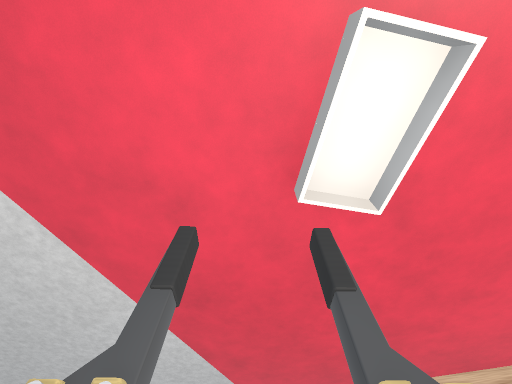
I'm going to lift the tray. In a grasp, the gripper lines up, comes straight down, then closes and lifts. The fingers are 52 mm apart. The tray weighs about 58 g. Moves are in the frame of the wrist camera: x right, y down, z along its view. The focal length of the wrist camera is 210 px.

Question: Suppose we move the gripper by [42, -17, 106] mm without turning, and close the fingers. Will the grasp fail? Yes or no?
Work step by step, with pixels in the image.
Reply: Open fingertips: [271, 195] and [325, 196]
Their height above the table: 7 mm
Way in: a finger hits the tray at [331, 203].
Answer: Yes
